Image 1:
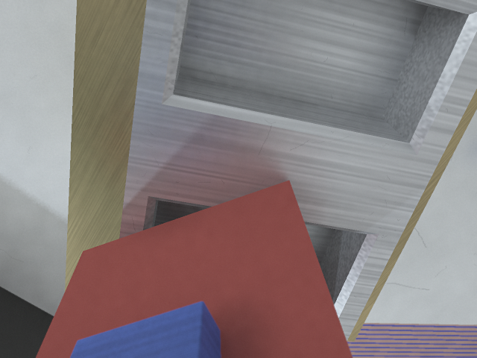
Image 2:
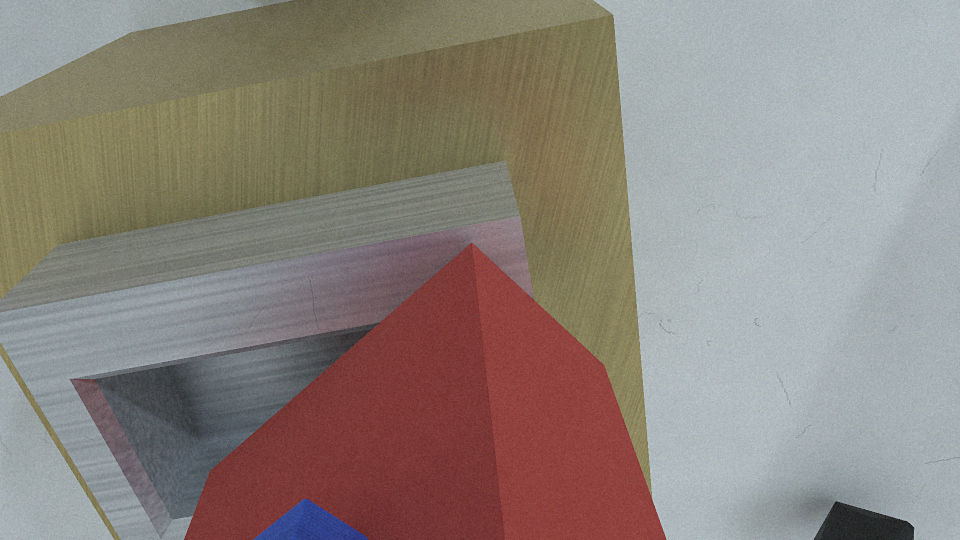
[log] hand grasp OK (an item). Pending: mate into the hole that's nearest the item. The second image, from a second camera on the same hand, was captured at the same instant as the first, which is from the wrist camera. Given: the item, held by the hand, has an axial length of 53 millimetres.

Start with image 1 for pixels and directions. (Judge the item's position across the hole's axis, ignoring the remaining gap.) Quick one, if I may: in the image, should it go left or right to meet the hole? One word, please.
right
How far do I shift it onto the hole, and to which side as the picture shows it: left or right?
13.1 mm to the right
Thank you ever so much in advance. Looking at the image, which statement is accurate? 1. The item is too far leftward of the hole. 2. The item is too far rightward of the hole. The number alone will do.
1
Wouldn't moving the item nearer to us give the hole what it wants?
No
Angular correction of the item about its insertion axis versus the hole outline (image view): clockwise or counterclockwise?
clockwise
